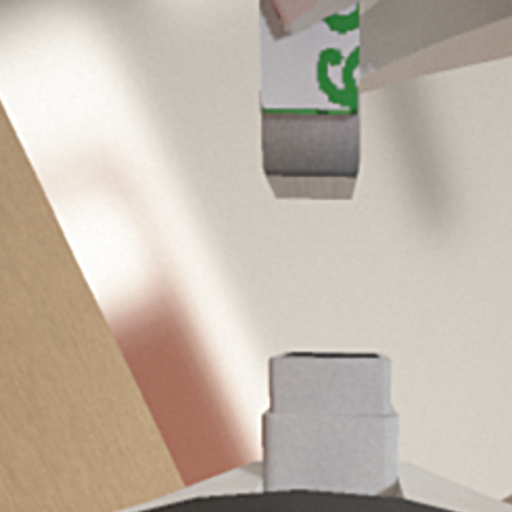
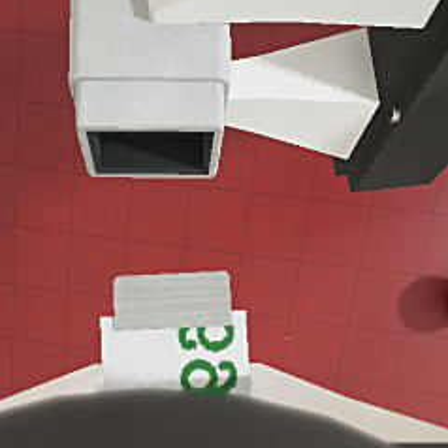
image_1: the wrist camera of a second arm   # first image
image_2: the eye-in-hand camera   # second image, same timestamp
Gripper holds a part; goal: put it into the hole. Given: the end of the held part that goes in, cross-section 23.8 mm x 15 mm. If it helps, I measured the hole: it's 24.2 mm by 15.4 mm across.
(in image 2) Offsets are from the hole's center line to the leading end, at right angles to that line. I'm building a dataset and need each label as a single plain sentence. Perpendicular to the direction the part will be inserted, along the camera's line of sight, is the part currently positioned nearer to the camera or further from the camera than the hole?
It is positioned further from the camera.

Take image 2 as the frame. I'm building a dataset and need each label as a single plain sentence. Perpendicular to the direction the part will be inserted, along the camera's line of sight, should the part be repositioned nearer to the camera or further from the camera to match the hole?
It should be repositioned nearer to the camera.

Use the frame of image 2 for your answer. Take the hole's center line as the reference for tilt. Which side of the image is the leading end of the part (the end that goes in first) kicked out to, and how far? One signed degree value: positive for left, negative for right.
2.4°

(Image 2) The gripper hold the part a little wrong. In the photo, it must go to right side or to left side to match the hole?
Left side

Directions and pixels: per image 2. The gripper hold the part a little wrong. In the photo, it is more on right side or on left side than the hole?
Right side

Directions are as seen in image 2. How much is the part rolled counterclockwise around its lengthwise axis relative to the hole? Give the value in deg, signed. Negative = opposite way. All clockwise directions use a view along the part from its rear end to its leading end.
2.0

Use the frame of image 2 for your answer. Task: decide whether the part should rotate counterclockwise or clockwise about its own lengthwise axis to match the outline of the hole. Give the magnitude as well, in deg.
clockwise, 2.0°

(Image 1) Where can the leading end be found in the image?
[312, 189]

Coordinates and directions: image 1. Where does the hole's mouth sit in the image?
[332, 354]

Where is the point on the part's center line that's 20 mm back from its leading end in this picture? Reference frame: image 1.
[311, 54]

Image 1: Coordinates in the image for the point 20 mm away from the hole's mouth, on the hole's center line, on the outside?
[332, 242]

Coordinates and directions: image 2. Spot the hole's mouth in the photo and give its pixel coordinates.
[151, 154]

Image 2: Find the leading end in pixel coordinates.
[172, 284]

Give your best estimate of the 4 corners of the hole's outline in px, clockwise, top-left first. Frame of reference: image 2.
[90, 133], [209, 134], [204, 172], [99, 171]

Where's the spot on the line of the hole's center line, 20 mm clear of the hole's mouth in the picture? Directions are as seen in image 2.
[151, 242]

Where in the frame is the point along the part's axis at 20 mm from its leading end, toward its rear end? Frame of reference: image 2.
[176, 375]

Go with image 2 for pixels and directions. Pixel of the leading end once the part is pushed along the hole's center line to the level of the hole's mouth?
[171, 162]

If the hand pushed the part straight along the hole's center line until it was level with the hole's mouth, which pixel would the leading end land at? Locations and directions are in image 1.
[313, 355]
